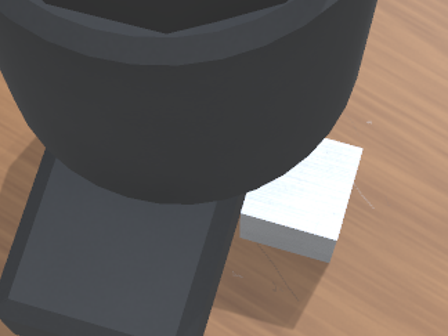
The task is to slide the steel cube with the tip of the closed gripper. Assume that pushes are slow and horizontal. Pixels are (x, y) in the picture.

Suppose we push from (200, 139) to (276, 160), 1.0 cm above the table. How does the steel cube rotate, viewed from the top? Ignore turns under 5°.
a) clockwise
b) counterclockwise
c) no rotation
a
